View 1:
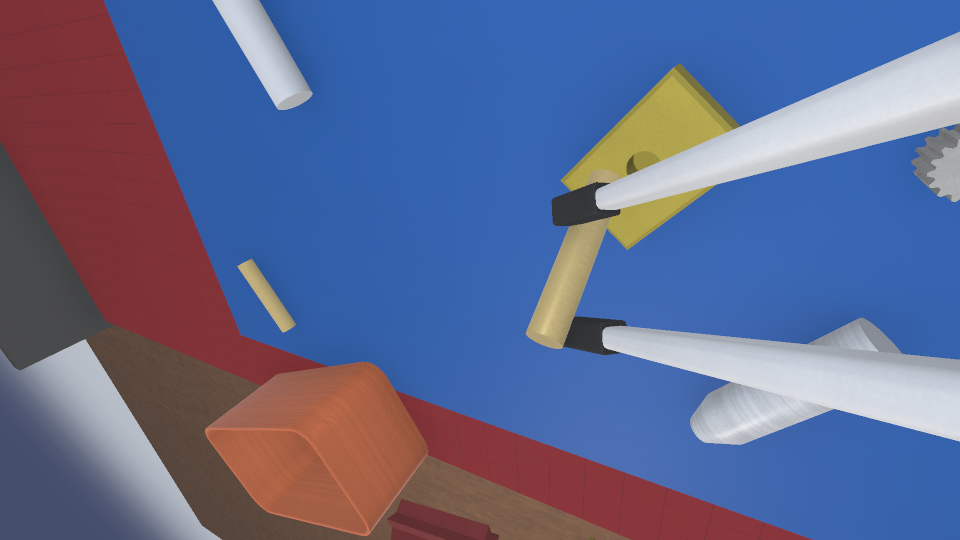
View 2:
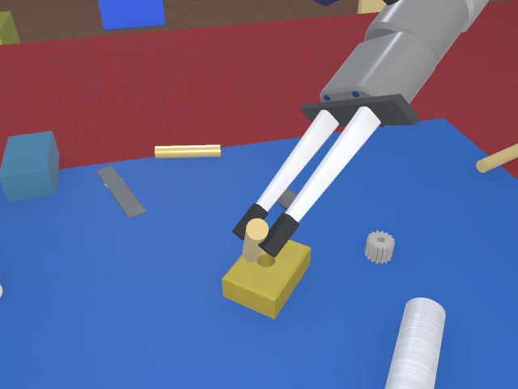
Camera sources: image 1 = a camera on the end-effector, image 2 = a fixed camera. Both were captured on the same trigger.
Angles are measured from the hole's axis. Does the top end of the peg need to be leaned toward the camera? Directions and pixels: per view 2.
No
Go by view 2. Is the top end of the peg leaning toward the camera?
Yes
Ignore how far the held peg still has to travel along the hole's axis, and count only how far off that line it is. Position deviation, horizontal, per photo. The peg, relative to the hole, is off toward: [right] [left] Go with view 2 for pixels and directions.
Left
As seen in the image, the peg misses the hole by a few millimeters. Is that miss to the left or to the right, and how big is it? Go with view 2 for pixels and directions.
To the left, 10.9 mm
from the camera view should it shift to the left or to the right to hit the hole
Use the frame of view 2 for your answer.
to the right
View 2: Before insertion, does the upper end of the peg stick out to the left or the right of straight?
right
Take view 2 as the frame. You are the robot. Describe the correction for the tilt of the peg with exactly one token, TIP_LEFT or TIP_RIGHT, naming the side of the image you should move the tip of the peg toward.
TIP_RIGHT
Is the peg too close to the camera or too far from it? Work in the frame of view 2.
Too close
